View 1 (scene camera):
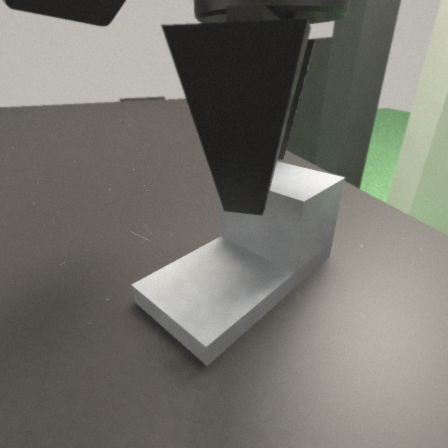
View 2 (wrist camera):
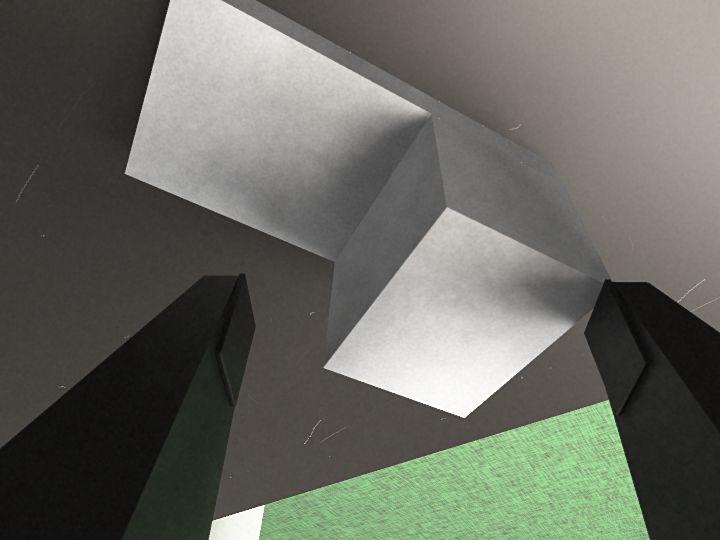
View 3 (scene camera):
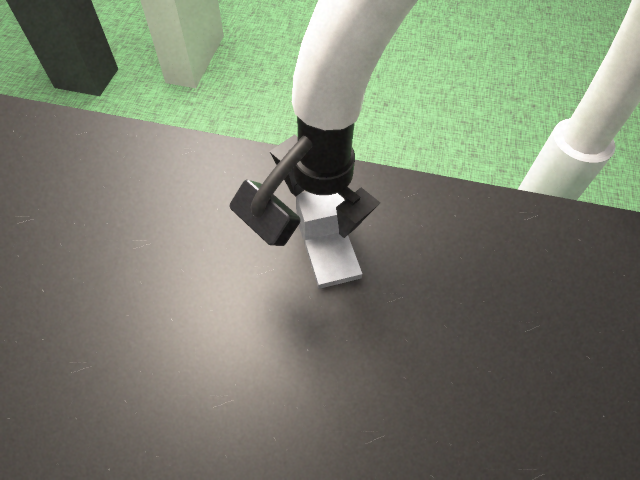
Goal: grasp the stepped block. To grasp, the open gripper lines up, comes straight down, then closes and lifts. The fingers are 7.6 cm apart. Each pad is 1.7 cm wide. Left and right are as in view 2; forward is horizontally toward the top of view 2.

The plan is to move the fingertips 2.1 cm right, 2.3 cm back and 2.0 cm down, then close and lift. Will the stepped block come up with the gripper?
No.

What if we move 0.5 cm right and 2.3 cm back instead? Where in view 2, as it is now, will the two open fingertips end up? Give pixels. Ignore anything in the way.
[282, 366] and [586, 372]

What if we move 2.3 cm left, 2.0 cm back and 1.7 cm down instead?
[189, 308] and [466, 313]

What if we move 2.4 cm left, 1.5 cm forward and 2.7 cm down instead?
[166, 176] and [477, 179]

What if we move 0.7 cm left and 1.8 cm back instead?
[231, 351] and [541, 357]
